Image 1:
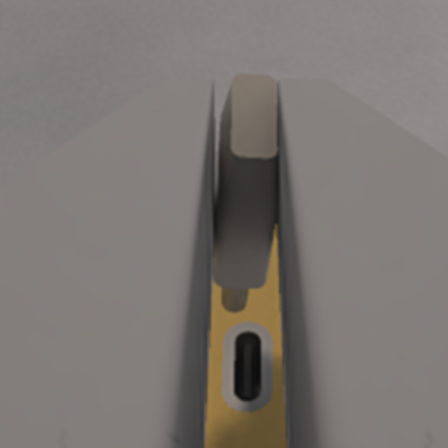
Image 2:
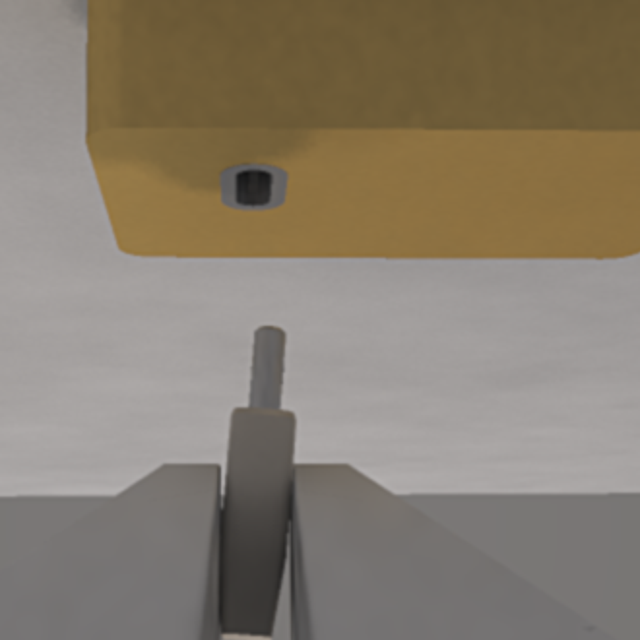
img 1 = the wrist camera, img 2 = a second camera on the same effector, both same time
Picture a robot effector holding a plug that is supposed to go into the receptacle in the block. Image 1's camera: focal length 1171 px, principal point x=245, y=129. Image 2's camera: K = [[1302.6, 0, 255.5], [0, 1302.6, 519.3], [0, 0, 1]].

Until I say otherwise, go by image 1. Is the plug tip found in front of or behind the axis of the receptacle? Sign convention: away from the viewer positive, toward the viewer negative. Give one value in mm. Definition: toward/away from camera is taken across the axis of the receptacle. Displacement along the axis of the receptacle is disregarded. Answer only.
2.3
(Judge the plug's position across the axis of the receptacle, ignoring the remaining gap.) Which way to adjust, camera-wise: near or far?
Near.
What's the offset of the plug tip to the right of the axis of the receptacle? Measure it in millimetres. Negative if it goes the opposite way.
-1.3
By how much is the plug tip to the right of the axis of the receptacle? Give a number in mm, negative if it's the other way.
-1.3
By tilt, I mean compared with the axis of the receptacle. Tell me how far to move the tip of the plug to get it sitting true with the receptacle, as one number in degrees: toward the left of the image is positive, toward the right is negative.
-4°
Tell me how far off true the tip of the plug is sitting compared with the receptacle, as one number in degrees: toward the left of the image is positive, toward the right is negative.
4°
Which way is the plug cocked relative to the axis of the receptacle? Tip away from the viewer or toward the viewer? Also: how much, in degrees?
4° away
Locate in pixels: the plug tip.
x=234, y=278
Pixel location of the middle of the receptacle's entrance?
x=247, y=365
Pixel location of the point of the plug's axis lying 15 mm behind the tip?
x=245, y=183
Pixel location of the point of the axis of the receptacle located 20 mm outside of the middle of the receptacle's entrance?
x=247, y=243
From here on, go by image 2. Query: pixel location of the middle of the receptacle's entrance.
x=253, y=188
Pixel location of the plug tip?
x=270, y=340
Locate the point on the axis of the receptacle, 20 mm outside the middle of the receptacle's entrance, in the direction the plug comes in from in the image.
x=253, y=436
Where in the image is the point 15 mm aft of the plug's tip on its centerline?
x=255, y=523
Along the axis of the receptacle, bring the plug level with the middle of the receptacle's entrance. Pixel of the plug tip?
x=270, y=197
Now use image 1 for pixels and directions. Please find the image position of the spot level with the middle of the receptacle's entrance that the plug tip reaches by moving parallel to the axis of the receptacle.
x=234, y=347
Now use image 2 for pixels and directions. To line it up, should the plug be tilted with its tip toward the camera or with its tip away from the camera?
Tilt it 4° with its tip toward the camera.
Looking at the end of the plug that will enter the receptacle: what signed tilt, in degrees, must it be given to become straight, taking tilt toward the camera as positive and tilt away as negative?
4°
